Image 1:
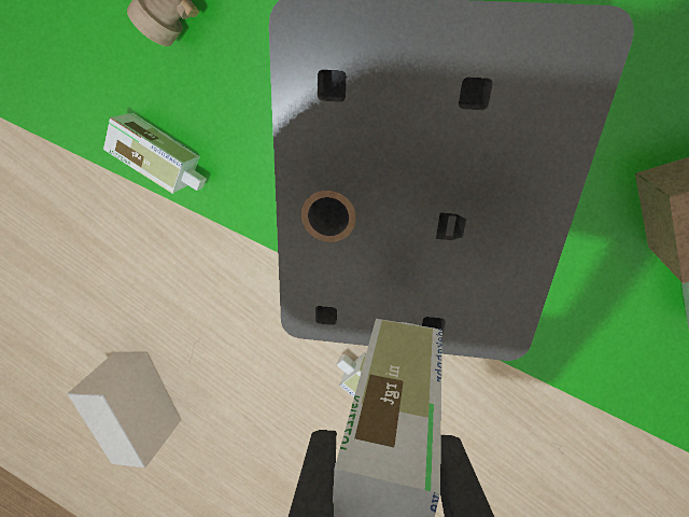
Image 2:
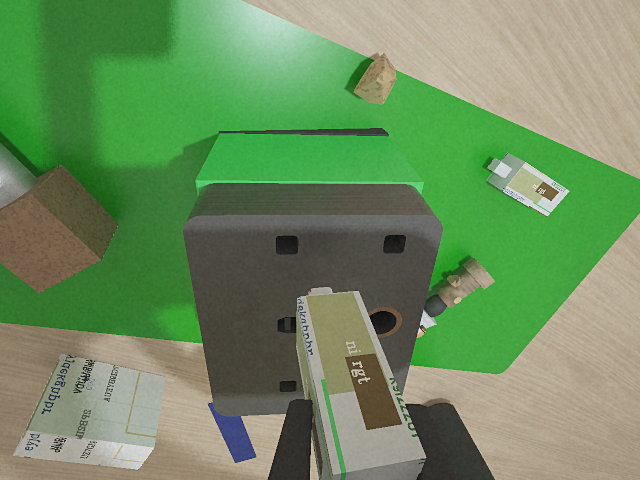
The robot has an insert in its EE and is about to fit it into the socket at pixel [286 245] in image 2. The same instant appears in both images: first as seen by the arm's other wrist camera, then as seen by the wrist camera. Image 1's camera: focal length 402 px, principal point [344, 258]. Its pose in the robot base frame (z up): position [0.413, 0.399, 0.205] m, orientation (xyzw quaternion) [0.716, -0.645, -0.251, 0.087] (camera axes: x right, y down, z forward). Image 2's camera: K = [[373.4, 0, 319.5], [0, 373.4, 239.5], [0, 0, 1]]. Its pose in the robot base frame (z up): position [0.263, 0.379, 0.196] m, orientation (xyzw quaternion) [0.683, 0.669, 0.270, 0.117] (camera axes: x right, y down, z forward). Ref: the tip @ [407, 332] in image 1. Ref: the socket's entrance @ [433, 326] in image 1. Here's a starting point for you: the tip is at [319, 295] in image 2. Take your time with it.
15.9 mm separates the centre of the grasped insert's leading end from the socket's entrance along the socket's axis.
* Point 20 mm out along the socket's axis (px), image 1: [438, 368]
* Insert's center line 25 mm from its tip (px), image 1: [398, 393]
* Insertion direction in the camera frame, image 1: [0.11, -0.46, 0.88]
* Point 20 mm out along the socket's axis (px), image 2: [287, 282]
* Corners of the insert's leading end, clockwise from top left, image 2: [308, 288], [331, 286], [330, 303], [307, 305]
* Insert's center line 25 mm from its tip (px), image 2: [337, 361]
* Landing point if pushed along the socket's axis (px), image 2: [316, 265]
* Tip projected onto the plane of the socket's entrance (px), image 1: [406, 302]
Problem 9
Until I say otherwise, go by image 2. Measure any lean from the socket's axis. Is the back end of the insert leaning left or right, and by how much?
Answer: Right, 6°
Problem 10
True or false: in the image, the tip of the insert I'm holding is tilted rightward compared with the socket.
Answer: False
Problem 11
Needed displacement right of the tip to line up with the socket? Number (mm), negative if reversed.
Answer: -9.4
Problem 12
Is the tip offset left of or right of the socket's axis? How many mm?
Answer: 9.4 mm right
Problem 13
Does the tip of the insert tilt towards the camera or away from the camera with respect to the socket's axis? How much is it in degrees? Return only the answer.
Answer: 3° towards
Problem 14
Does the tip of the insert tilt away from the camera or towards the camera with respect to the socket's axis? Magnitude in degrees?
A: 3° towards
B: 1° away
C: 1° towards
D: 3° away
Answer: A
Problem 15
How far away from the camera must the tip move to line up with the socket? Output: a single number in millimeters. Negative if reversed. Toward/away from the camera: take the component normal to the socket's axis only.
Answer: -9.3
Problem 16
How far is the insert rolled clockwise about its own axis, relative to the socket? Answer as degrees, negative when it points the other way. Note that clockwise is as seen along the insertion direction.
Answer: 0
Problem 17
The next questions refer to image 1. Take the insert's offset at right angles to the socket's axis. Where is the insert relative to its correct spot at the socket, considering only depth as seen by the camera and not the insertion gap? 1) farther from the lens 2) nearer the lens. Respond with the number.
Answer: 2
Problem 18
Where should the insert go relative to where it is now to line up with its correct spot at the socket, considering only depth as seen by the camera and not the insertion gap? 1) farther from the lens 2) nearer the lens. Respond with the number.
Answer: 1
